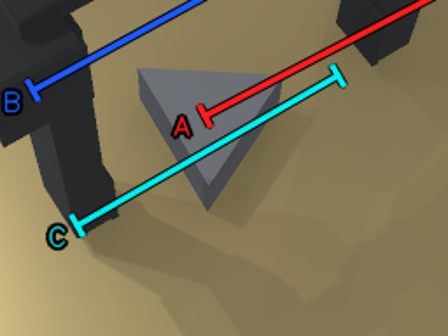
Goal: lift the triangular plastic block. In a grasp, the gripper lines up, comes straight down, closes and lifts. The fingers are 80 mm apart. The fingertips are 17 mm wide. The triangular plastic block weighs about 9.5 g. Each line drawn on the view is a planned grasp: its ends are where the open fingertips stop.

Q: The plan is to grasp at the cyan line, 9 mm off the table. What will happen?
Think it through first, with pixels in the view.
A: Open fingertips: [77, 225] and [337, 75]
Way in: clear.
The fingers overlap it by 8 mm from their tips.
Width at the pads: 32 mm
Once gripped, the pads press on it head-on.
Weight: about 9.5 g
Center of mass: [209, 123], 6 mm horizontally from the middle of where it's gripped
The pads can hold that.
Answer: It's held firmly, and lifts cleanly.
